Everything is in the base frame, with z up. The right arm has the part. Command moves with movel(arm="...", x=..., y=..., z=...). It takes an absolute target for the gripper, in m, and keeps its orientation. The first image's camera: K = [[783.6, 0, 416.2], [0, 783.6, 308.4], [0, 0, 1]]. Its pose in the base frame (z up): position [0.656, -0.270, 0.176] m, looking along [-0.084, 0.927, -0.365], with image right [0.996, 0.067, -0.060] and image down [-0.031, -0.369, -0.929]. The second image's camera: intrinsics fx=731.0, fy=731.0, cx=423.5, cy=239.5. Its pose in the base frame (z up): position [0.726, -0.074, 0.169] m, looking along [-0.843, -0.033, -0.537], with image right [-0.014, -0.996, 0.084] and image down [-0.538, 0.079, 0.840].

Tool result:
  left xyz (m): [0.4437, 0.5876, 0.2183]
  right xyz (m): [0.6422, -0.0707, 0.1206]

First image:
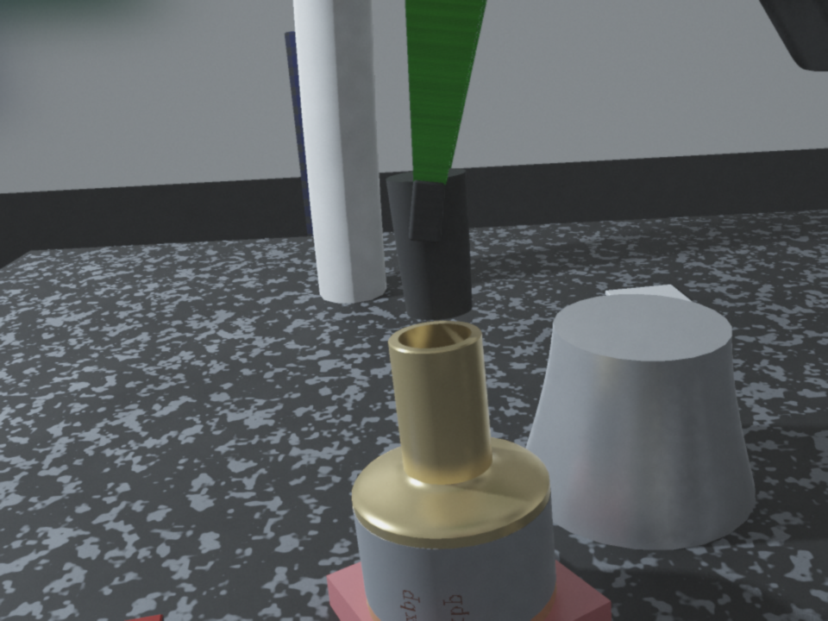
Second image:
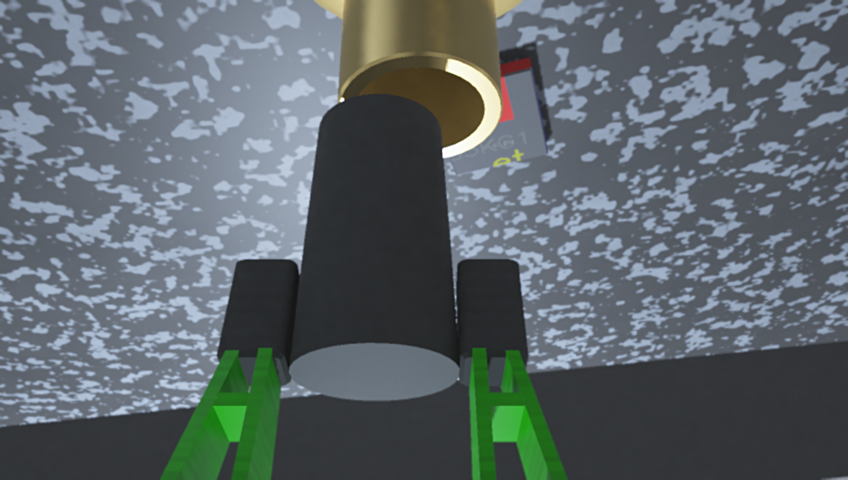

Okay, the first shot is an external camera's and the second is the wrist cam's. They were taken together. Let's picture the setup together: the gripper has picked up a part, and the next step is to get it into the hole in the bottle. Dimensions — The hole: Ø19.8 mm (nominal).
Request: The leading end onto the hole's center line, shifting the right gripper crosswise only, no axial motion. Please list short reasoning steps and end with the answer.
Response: Now at [0.6422, -0.0707, 0.1206]
Move by [-0.0016, -0.0058, 0.0004]
x: 0.6422 - 0.0016 = 0.6406
y: -0.0707 - 0.0058 = -0.0765
z: 0.1206 + 0.0004 = 0.1210
Answer: movel(arm="right", x=0.6406, y=-0.0765, z=0.1210)

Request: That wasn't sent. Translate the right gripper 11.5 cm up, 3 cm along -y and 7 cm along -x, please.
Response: movel(arm="right", x=0.5722, y=-0.1007, z=0.2356)
